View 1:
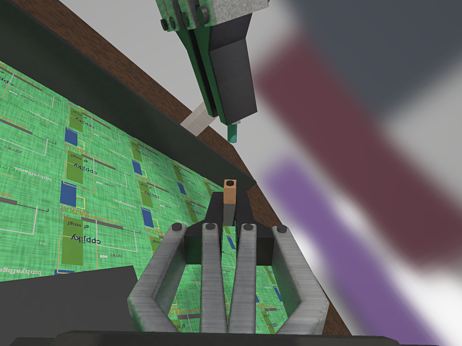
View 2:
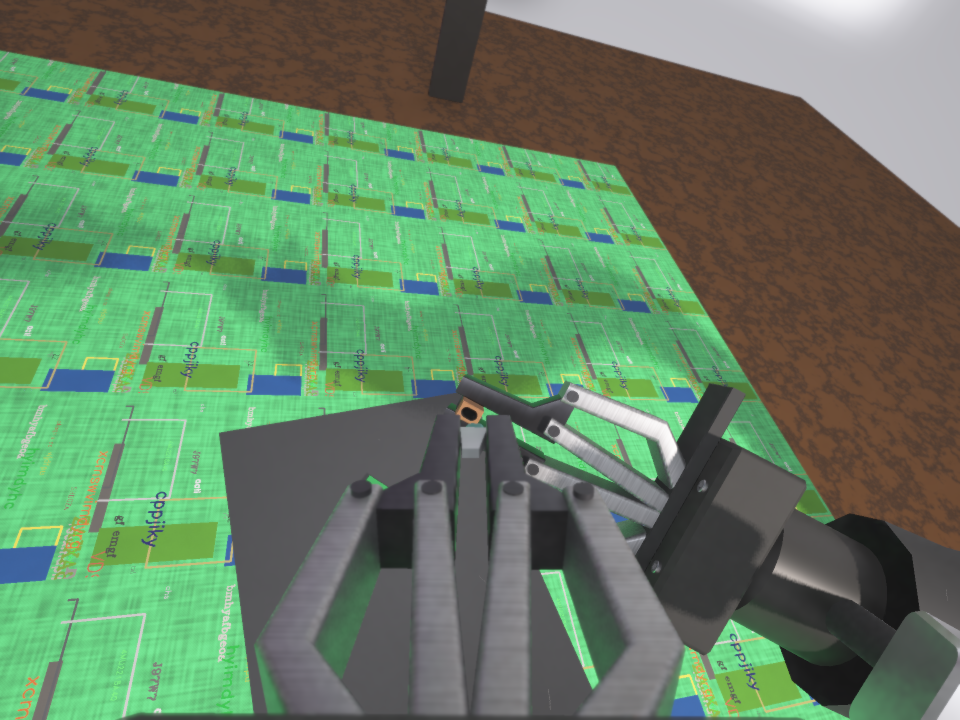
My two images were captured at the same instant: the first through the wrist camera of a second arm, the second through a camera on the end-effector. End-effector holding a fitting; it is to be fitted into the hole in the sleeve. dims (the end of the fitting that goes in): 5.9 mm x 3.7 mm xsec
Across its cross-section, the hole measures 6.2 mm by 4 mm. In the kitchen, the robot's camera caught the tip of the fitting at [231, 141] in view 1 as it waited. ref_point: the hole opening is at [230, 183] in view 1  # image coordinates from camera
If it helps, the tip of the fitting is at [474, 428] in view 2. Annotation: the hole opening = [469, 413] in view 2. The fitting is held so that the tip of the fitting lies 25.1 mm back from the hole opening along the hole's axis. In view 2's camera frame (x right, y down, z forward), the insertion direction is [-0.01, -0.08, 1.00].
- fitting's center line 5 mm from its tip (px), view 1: [232, 131]
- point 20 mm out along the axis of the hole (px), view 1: [230, 149]
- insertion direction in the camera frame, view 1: [-0.01, 0.88, 0.47]
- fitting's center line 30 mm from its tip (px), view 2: [471, 449]
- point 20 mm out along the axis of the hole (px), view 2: [468, 424]
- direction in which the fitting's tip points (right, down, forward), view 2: [0.03, -0.06, 1.00]
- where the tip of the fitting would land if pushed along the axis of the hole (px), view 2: [474, 414]
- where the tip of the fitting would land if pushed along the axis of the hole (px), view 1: [231, 184]

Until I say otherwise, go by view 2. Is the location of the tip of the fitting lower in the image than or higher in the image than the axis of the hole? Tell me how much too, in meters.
0.000 m

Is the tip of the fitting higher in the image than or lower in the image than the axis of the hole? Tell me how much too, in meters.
0.000 m

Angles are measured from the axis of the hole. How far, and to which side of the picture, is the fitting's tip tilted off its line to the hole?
2° to the right

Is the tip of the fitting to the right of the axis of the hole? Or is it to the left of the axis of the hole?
right

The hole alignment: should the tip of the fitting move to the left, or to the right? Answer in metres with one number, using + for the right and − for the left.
-0.002

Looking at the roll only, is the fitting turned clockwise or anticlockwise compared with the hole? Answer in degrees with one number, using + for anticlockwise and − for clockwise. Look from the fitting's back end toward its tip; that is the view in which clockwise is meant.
+28

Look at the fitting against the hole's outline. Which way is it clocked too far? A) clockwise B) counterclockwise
B
